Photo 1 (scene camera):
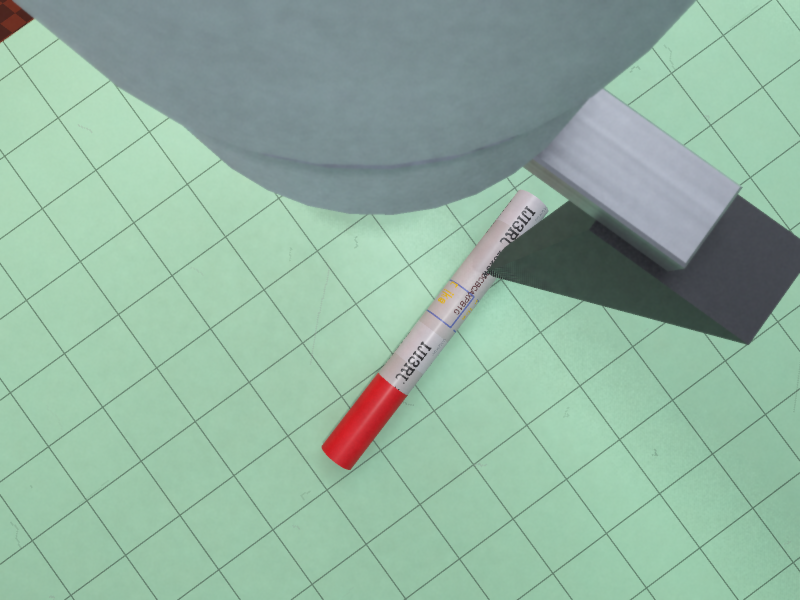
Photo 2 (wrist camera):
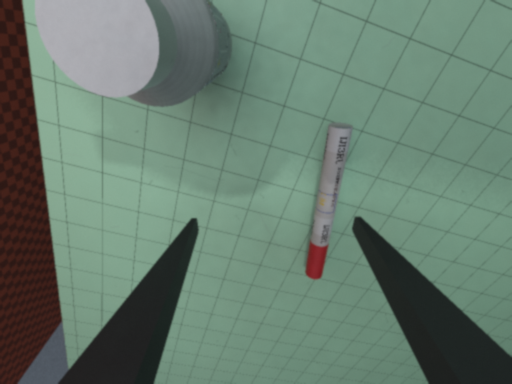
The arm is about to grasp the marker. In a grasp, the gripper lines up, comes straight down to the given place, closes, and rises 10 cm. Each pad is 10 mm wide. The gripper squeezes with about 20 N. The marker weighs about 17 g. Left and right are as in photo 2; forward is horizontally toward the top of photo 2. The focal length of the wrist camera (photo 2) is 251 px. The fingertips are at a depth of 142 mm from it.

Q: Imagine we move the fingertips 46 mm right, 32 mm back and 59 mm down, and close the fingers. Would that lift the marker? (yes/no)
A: yes
